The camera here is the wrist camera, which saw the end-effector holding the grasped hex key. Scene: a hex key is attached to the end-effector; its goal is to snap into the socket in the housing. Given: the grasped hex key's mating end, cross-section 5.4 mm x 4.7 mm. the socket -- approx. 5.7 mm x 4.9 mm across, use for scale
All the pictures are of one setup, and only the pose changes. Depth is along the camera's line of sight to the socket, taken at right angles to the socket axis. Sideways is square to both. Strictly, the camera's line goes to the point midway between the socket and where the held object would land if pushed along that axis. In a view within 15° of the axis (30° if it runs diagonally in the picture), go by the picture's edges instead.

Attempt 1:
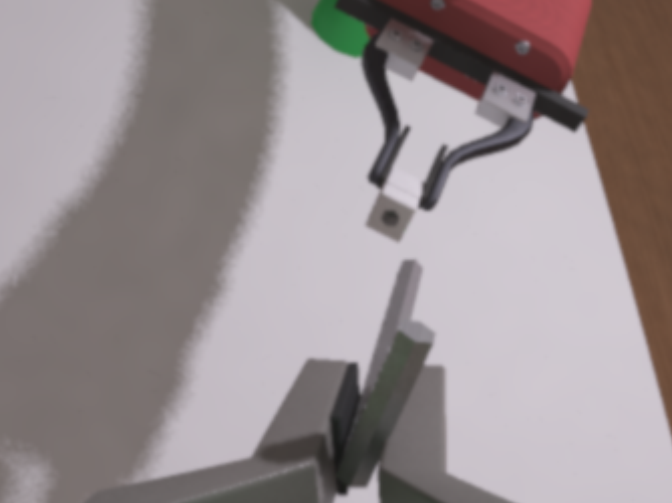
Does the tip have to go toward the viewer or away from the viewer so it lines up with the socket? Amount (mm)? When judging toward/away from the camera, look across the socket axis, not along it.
17.5 mm away
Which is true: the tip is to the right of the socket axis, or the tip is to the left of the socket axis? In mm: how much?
8.5 mm right
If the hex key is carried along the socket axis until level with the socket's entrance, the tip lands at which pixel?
(436, 173)
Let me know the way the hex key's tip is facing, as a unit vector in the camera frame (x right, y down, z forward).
[0.02, -0.31, 0.95]
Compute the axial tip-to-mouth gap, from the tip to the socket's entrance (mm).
60.1

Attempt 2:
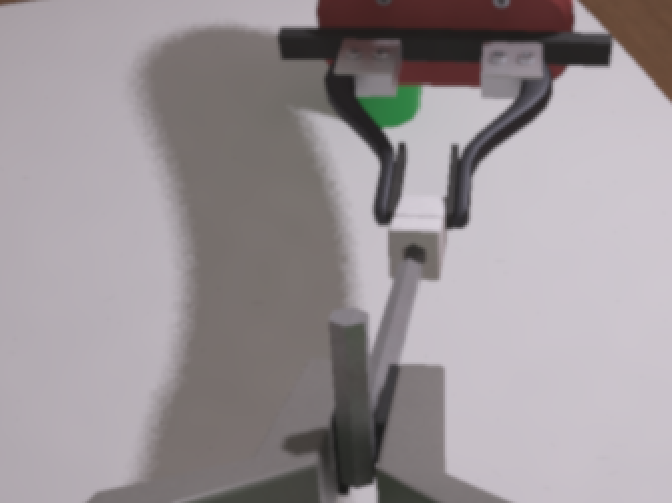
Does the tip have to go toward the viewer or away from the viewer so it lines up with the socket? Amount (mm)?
0.0 mm
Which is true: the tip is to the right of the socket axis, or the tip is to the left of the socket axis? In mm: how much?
0.0 mm
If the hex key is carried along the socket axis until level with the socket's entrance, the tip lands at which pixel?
(414, 255)
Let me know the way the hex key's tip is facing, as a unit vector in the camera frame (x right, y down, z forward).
[0.02, -0.31, 0.95]
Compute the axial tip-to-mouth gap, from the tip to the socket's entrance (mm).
7.3

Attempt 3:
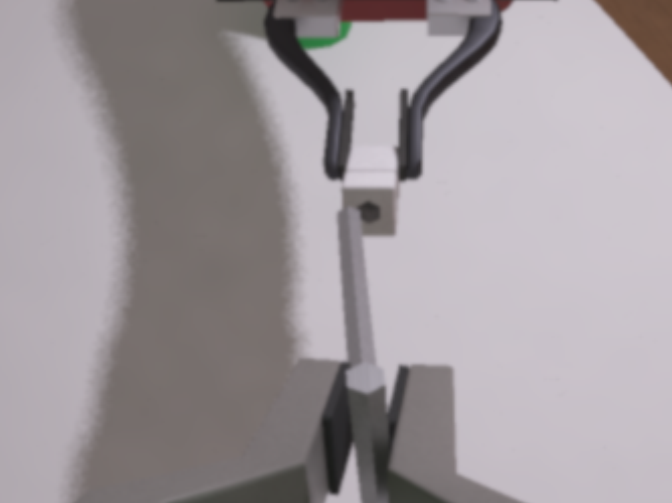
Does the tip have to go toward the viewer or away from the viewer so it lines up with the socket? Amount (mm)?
1.7 mm away
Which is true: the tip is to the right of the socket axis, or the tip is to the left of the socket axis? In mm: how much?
4.1 mm left
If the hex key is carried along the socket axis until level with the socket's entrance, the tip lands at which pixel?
(351, 202)
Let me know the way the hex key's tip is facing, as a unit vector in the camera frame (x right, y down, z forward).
[-0.19, -0.54, 0.82]
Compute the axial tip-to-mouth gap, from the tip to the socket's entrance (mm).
6.4

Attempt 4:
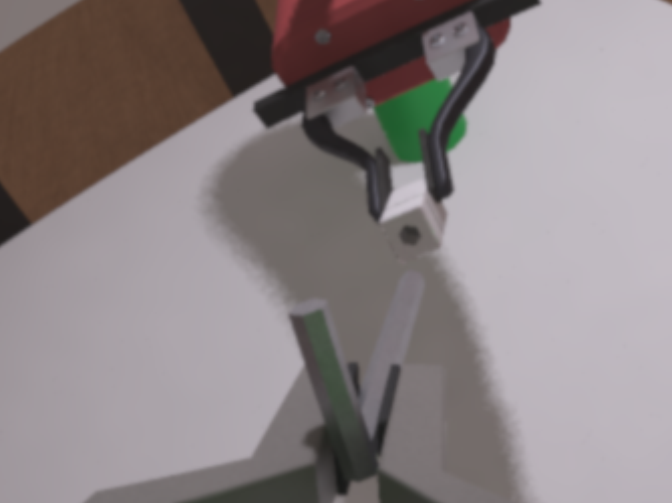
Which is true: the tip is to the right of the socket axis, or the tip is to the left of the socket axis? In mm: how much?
3.5 mm right
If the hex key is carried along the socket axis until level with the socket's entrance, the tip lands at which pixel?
(424, 238)
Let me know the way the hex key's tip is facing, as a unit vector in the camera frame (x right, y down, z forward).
[0.03, -0.25, 0.97]
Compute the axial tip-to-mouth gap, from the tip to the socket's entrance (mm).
23.9

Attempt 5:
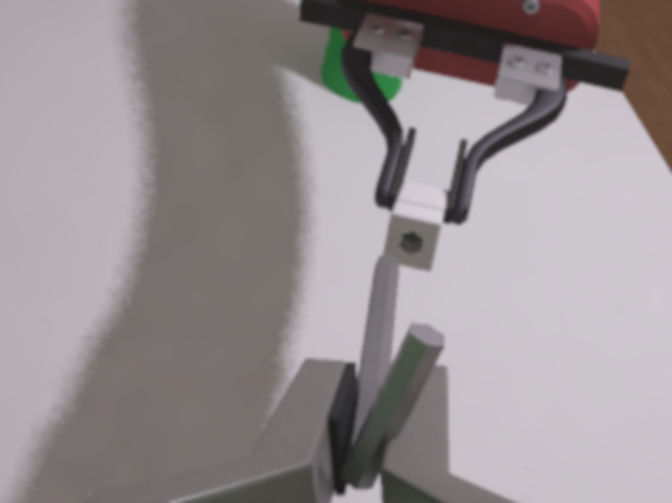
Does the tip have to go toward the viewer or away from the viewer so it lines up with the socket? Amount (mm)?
3.0 mm toward
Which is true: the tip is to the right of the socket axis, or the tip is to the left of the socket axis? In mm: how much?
3.5 mm left
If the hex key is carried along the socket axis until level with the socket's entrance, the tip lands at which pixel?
(392, 250)
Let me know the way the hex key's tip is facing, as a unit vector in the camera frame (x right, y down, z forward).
[-0.07, -0.33, 0.94]
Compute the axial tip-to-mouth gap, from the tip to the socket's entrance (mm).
7.6

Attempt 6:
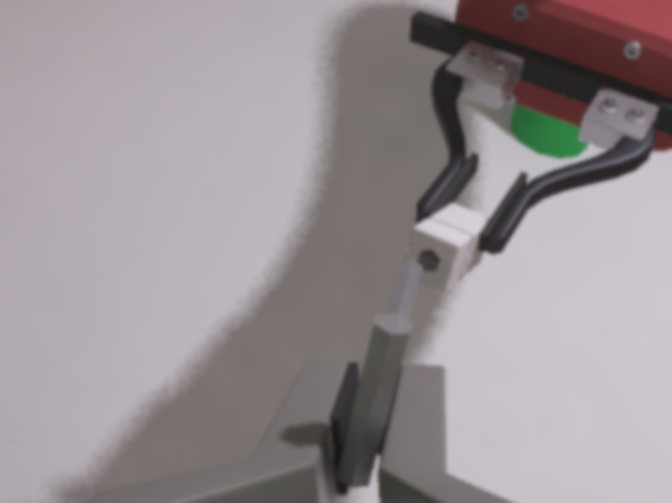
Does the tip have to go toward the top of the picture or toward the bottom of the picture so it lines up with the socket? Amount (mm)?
0.6 mm up
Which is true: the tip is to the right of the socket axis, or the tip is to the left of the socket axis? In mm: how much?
2.3 mm left
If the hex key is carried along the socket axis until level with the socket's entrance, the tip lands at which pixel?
(419, 262)
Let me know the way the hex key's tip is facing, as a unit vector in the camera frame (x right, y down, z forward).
[0.02, -0.31, 0.95]
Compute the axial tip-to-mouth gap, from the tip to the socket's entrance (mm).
4.7

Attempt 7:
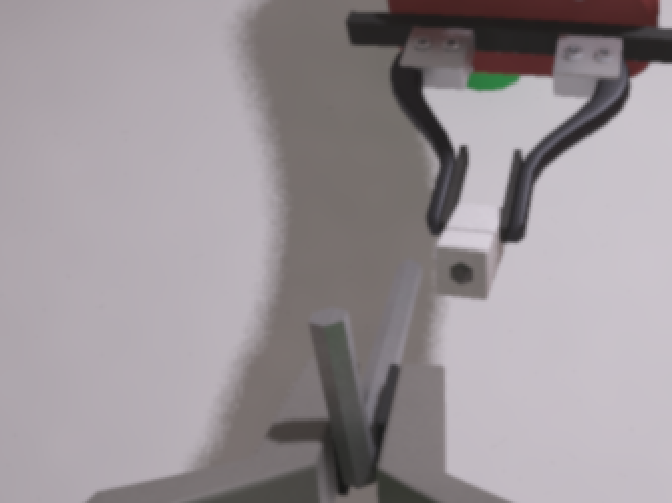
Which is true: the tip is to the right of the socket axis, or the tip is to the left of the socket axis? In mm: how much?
9.9 mm left
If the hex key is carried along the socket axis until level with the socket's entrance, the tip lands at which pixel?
(411, 267)
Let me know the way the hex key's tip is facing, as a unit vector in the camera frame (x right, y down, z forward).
[0.02, -0.31, 0.95]
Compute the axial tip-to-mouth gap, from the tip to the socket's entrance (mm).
0.5

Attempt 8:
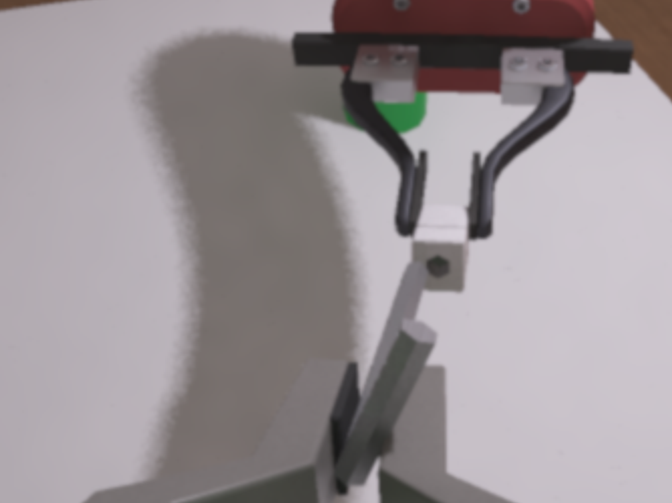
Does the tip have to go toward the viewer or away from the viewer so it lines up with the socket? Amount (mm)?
1.2 mm toward
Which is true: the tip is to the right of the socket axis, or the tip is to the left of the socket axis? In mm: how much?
4.3 mm left
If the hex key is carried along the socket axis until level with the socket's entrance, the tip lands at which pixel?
(417, 267)
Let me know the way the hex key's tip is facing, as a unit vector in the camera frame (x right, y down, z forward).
[0.04, -0.29, 0.96]
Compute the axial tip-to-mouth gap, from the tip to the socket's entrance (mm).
2.3
